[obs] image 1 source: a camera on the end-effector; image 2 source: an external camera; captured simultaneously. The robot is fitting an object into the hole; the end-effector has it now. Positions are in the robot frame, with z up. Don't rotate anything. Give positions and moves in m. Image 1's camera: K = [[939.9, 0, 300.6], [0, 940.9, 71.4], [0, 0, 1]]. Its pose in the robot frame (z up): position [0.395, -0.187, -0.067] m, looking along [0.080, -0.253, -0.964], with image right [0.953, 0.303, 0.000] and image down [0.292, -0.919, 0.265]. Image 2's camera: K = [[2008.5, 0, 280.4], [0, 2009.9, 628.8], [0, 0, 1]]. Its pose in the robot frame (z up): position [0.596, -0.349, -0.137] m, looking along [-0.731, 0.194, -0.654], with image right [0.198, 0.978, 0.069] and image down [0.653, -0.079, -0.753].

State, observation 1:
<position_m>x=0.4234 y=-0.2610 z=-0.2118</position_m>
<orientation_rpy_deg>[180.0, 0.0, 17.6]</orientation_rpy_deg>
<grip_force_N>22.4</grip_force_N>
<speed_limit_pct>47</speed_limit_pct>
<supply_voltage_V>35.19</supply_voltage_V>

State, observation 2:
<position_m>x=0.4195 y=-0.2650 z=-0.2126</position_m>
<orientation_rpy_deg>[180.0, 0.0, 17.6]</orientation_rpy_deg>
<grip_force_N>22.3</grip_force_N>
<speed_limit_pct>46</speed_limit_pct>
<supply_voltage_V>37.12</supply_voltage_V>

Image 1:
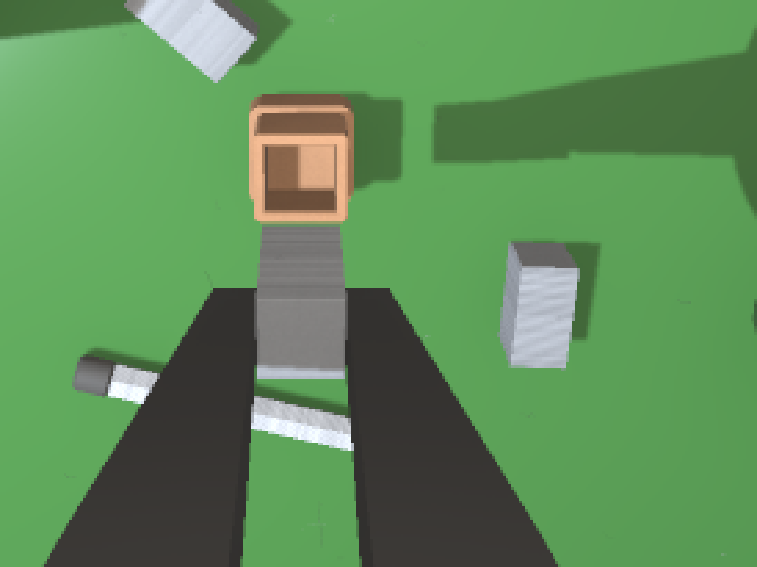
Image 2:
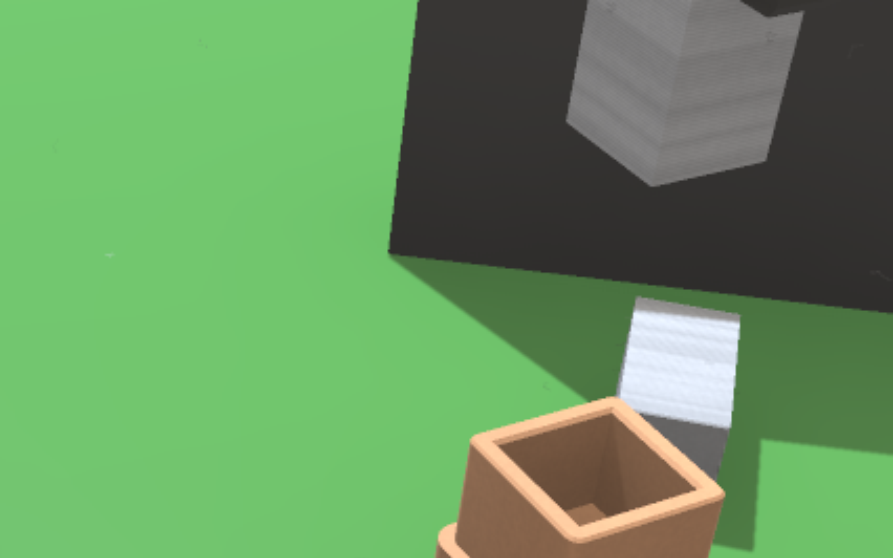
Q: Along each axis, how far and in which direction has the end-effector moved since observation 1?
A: x=-0.0039 y=-0.0040 z=-0.0008
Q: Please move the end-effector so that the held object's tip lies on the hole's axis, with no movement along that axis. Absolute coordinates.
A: x=0.4195 y=-0.2649 z=-0.2126
